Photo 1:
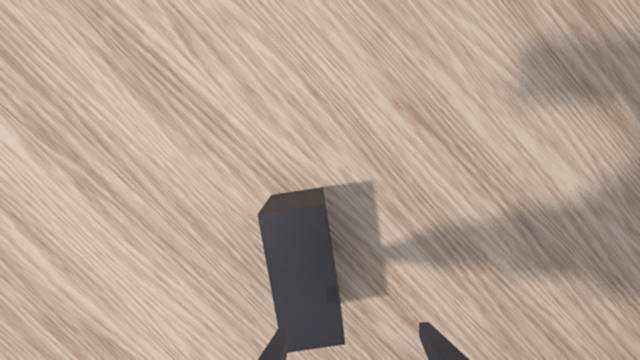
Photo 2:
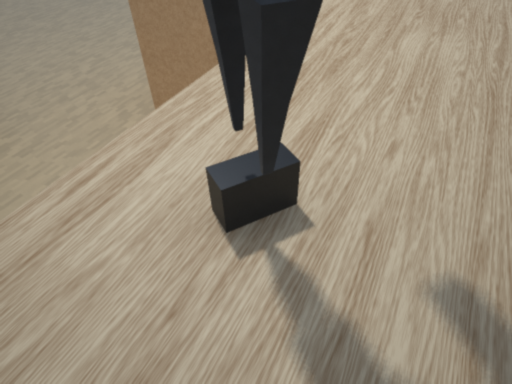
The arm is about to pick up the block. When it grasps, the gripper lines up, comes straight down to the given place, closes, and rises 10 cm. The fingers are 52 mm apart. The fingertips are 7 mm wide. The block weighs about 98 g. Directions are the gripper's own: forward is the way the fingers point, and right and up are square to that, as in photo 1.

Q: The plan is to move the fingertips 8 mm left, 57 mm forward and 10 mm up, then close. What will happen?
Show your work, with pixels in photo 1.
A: Open fingertips: (281, 260) and (377, 256)
Their height above the table: 23 mm
Way in: a finger hits the block at (276, 284).
Answer: A finger hits the block on the way in.

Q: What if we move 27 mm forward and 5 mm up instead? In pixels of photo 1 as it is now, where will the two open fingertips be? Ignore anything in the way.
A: (292, 291) and (403, 286)

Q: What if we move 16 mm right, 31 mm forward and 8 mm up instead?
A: (325, 280) and (434, 276)
